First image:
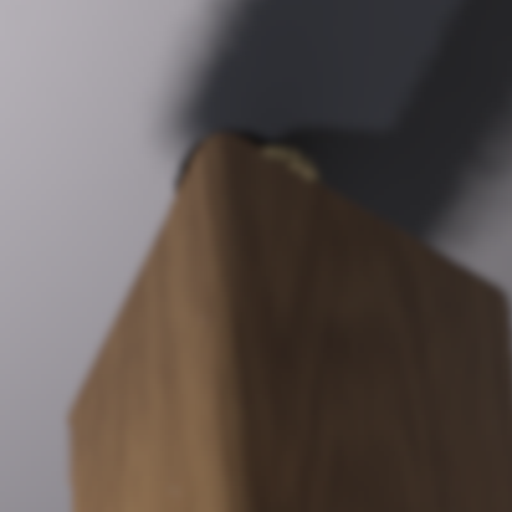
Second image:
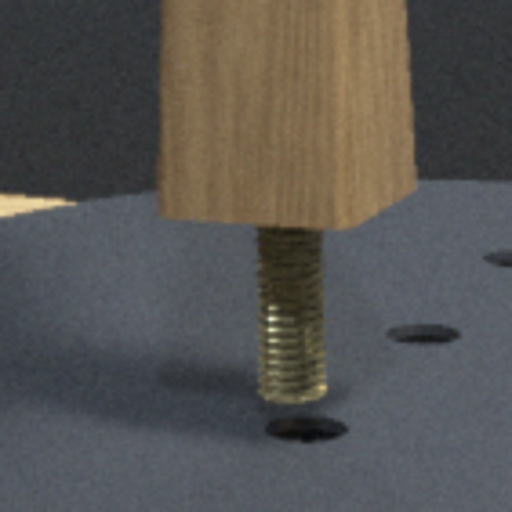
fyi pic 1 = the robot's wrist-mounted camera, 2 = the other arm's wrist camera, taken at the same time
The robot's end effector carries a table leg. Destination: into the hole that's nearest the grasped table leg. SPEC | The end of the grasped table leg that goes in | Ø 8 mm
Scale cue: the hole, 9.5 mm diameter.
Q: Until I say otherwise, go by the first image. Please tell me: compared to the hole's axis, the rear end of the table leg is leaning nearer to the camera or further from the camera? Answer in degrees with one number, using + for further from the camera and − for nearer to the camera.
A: -1
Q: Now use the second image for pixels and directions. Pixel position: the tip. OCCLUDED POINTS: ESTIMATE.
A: [292, 393]
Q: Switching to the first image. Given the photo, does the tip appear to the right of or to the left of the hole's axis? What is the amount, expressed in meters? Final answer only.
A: Right, 0.003 m
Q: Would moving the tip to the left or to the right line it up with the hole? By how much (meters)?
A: Left, 0.003 m
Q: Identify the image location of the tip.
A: [273, 200]
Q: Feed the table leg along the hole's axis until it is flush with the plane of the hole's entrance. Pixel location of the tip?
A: [272, 178]
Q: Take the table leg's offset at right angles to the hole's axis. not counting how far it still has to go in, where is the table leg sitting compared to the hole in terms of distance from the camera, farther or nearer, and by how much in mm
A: nearer, 1 mm
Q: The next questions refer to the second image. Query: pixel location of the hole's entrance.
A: [306, 428]
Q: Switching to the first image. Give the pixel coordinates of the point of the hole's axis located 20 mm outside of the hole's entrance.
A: [236, 340]
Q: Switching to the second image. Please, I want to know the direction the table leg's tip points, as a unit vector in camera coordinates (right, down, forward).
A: [0.04, 0.95, 0.30]
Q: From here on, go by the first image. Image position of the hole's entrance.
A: [236, 194]
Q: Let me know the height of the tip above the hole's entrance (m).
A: 0.003 m
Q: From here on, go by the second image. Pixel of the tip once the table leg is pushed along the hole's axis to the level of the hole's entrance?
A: [292, 421]
